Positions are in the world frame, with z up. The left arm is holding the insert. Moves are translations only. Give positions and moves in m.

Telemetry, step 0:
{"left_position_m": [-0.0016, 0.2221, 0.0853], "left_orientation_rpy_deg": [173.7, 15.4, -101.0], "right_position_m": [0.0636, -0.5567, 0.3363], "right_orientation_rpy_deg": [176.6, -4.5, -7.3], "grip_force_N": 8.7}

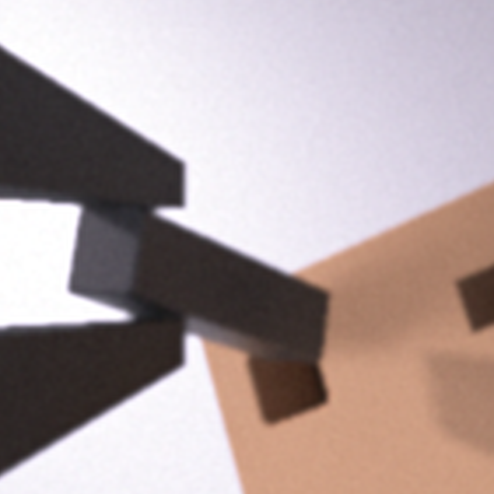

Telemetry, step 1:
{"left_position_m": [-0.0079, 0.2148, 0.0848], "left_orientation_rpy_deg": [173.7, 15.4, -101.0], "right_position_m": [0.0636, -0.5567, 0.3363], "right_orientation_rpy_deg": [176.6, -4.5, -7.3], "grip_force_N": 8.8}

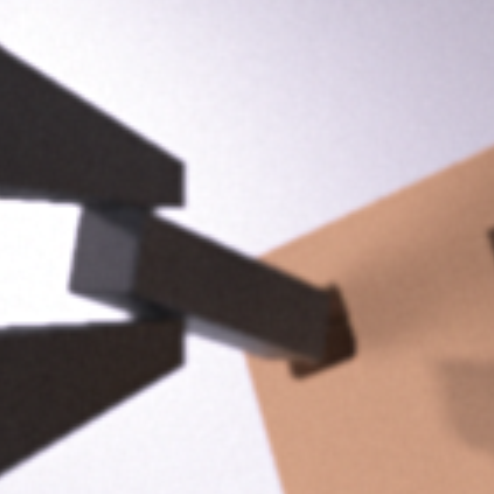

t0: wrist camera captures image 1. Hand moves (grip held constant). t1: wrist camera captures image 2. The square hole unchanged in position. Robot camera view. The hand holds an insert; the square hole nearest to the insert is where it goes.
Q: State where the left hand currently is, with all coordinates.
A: [-0.0079, 0.2148, 0.0848]
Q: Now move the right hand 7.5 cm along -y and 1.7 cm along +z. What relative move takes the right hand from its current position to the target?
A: [0.0000, -0.0750, 0.0170]
